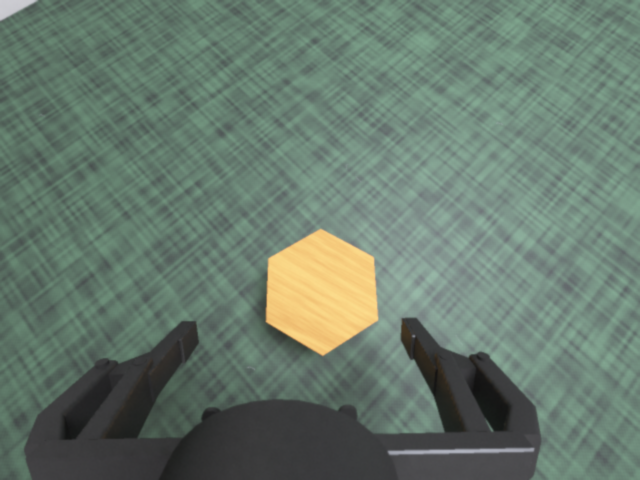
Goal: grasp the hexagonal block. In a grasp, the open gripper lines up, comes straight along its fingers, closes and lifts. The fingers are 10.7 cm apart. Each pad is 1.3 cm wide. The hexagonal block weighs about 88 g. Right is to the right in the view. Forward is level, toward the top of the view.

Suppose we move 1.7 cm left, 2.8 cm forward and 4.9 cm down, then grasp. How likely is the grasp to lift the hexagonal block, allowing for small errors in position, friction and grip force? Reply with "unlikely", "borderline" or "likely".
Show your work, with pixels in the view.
Open fingertips: [206, 289] and [354, 287]
Their height above the table: 1.3 cm
Way in: a finger hits the hexagonal block at [363, 314].
Answer: unlikely
